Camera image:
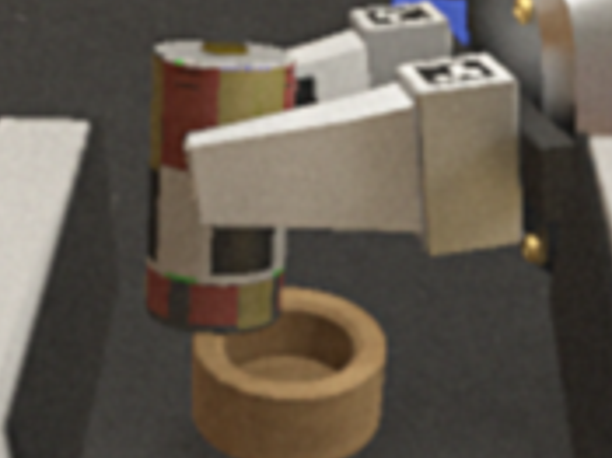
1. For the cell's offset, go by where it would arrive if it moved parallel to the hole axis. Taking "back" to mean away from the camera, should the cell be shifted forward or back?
back
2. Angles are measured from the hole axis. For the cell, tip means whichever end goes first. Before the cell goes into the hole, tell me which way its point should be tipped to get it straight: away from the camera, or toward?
Away
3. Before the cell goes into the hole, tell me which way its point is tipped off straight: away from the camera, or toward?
Toward
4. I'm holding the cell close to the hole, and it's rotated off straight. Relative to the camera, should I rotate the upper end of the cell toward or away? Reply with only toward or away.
toward
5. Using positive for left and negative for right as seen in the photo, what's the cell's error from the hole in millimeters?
+15.1 mm
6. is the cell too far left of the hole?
yes
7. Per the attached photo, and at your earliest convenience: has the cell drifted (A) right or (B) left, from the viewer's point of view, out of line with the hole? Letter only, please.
B
